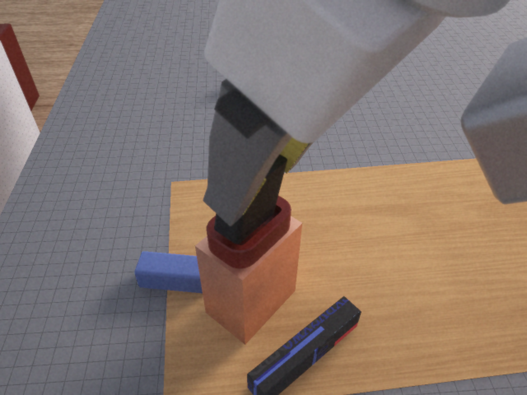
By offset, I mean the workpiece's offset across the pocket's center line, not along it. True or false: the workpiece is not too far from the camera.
True
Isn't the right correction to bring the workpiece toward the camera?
No
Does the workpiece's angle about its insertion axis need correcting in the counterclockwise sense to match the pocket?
No.
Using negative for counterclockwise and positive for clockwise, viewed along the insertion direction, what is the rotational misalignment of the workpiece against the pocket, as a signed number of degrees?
-4°
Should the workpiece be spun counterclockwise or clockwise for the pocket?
Clockwise
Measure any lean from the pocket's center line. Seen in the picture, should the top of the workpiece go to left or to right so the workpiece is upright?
left
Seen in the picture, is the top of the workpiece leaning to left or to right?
right
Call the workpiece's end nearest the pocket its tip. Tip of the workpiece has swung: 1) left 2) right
1
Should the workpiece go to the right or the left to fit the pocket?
It should go to the right.
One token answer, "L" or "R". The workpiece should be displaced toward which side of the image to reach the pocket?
R
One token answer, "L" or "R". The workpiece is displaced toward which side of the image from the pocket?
L
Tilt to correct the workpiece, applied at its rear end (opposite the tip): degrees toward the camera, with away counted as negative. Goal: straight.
3°
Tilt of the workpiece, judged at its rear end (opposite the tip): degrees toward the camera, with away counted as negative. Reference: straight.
-3°
